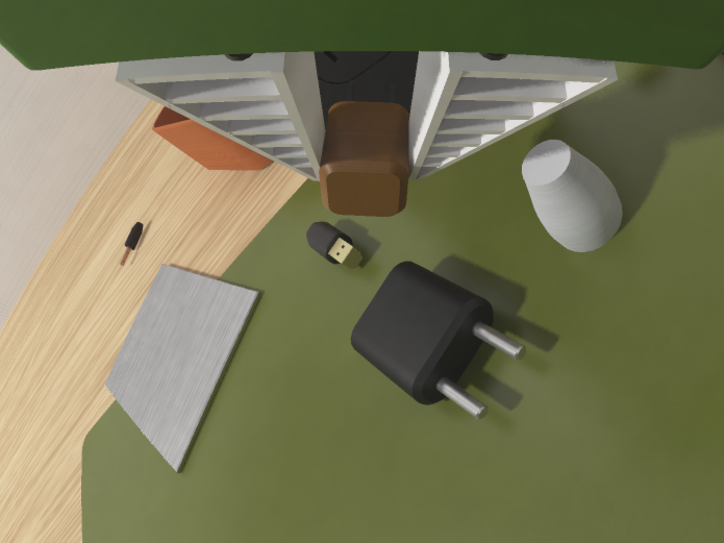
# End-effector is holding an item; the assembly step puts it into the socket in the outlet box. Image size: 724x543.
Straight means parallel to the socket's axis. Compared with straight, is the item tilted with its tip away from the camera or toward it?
It's tilted with its tip toward the camera.

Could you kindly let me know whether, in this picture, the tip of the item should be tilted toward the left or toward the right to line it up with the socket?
The tip should be tilted toward the left.

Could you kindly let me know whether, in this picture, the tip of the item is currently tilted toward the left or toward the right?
The tip is tilted toward the right.

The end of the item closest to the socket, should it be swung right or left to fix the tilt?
It should be swung left.

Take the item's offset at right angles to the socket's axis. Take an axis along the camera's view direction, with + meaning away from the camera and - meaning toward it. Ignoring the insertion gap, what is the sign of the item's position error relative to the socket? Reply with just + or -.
+

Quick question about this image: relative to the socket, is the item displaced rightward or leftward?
It's displaced rightward.

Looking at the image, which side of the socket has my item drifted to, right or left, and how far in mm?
Right, 9.0 mm

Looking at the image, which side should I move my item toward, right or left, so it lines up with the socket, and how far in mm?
Left, 9.0 mm

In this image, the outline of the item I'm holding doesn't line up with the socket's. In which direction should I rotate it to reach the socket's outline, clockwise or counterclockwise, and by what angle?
Counterclockwise, 41°.

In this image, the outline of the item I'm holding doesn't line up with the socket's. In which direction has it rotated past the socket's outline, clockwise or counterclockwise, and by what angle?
Clockwise, 41°.
